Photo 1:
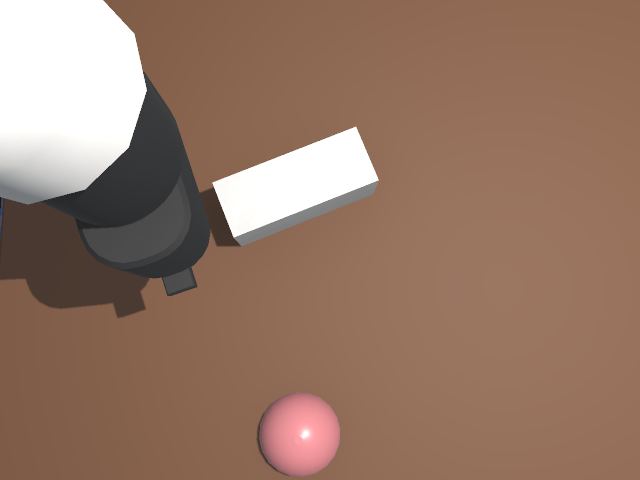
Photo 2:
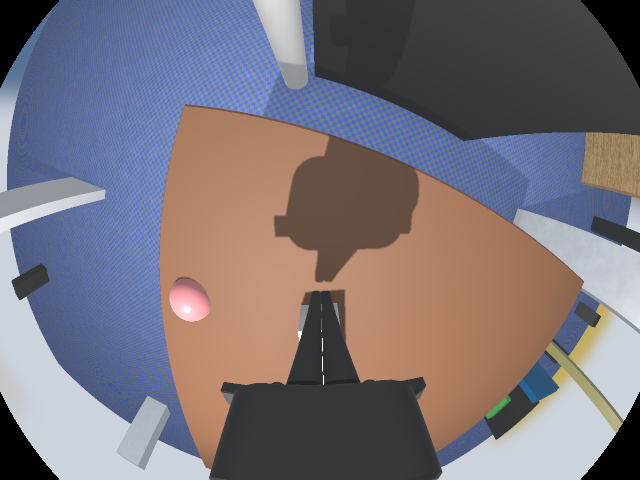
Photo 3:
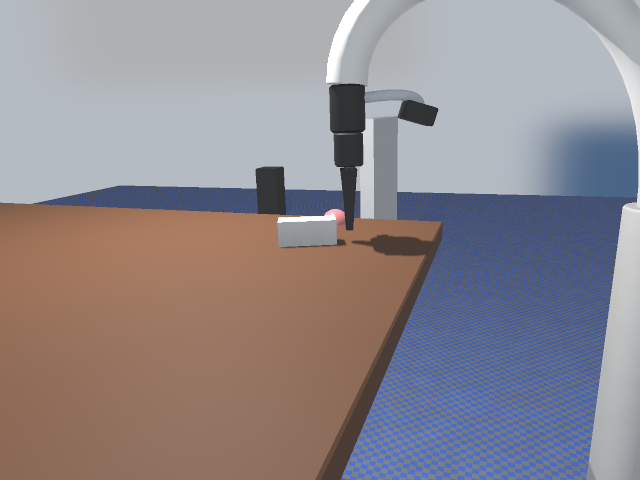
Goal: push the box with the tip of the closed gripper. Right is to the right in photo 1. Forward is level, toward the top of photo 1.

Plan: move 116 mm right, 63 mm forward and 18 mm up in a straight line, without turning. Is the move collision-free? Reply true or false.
false
